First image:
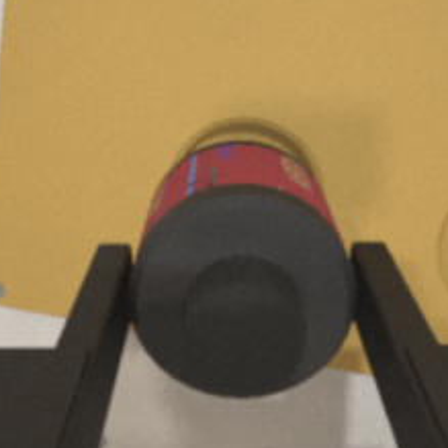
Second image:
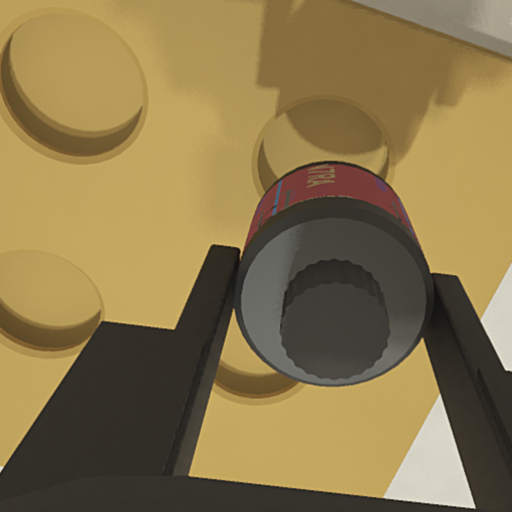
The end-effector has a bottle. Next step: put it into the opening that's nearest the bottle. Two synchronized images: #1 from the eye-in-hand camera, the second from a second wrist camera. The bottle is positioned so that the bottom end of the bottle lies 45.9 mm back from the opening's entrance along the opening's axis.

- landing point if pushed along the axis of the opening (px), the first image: (244, 188)
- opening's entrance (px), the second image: (323, 167)

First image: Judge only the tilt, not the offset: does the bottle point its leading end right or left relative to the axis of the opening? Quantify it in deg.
3° left

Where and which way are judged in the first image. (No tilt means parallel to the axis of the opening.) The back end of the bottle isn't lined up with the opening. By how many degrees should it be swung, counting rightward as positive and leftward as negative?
-3°
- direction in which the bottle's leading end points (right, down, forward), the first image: [0.01, -0.39, 0.92]

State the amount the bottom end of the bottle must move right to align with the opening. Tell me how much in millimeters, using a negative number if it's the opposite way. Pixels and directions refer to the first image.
-0.2
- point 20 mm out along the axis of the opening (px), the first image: (241, 212)
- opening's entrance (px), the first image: (244, 197)
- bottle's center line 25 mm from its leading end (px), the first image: (240, 268)
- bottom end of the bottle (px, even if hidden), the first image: (238, 226)
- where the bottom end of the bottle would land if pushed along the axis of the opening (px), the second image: (321, 175)
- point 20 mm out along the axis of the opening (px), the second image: (327, 190)

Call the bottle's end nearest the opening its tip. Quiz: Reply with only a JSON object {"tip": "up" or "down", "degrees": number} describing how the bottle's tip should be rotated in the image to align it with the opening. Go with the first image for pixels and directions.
{"tip": "down", "degrees": 6}
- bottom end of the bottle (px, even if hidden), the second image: (329, 236)

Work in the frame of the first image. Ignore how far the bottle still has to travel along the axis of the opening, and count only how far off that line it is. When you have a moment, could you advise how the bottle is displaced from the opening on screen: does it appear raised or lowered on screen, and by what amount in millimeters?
Raised, 2.7 mm

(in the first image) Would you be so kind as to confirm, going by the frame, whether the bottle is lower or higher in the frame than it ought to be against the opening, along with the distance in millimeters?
Higher, 2.7 mm

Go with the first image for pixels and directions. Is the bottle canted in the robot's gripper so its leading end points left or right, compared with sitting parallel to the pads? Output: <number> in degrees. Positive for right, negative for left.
0
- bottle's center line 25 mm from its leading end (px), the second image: (331, 272)

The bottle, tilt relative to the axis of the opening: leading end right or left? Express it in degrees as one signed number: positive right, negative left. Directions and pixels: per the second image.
1

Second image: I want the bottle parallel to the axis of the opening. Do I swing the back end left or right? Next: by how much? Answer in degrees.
1° right
